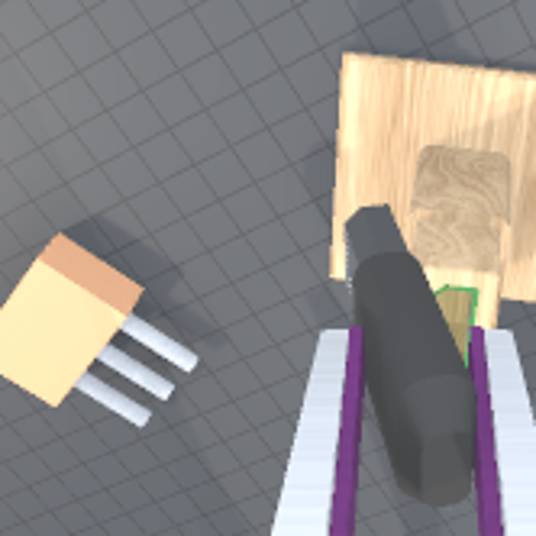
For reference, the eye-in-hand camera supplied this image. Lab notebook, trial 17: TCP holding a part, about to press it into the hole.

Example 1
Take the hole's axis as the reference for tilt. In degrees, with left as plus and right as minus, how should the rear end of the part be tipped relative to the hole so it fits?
+18°
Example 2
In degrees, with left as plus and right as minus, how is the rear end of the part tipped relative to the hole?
-18°
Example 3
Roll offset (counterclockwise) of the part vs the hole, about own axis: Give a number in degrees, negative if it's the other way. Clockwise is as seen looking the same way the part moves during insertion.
5
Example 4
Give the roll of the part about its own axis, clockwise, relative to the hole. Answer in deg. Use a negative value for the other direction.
-5
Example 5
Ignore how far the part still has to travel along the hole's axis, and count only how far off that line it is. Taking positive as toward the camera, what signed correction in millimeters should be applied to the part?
-17.3 mm
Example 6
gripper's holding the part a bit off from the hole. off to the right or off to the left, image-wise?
to the left
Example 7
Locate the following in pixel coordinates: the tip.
(366, 251)
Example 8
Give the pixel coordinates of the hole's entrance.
(446, 331)
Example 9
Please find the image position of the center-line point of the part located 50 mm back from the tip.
(438, 447)
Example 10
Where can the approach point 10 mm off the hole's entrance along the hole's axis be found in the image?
(443, 363)
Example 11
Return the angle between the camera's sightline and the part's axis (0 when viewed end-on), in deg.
34°
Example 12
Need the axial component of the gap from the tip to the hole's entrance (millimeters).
4.8 mm
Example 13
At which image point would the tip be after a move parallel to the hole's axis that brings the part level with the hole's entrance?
(370, 237)
